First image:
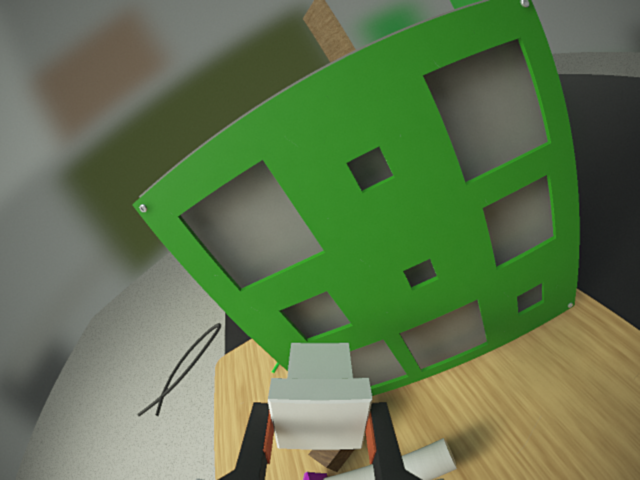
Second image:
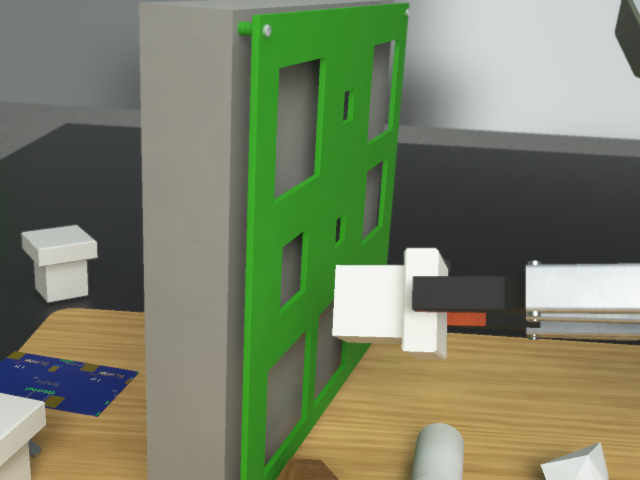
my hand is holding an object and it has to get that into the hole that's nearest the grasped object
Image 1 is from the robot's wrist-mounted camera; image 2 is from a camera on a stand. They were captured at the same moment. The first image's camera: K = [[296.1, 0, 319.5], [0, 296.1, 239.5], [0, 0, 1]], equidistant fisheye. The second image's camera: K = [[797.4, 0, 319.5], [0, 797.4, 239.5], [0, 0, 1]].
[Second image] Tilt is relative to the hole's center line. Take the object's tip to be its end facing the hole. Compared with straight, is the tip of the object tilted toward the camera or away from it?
The tip is tilted 2° toward the camera.
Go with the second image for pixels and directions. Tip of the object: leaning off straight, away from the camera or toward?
Toward
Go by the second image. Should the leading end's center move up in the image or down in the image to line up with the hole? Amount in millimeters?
12 mm up
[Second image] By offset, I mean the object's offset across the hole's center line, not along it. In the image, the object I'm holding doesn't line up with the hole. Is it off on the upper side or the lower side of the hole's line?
lower
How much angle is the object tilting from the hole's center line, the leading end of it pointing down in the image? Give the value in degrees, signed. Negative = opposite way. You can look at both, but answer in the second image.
+10
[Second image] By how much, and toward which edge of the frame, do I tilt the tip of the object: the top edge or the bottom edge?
10° toward the top edge
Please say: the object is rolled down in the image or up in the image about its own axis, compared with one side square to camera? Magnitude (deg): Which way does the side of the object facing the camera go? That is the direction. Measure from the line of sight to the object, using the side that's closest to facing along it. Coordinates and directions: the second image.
8° up
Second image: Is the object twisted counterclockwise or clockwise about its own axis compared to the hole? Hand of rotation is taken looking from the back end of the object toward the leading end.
clockwise
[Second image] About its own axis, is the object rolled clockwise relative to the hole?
yes
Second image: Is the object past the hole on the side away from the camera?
Yes
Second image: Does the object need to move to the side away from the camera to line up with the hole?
No
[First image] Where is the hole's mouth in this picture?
(316, 318)
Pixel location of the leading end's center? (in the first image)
(319, 363)
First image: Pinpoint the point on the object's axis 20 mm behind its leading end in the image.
(319, 389)
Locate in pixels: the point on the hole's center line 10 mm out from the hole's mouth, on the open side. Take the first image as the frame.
(315, 331)
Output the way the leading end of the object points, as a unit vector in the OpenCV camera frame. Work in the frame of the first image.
[0.00, -0.36, 0.93]
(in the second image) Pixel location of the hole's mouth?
(294, 270)
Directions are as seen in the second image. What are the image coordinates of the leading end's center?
(342, 305)
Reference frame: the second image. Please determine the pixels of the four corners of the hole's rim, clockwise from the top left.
(282, 247), (309, 226), (305, 290), (279, 315)
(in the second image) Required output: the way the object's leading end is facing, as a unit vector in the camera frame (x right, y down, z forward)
[-0.97, 0.00, 0.25]
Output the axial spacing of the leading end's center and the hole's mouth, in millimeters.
25
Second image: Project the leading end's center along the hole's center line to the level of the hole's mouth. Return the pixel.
(291, 295)
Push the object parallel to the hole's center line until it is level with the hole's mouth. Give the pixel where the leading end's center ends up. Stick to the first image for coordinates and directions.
(320, 331)
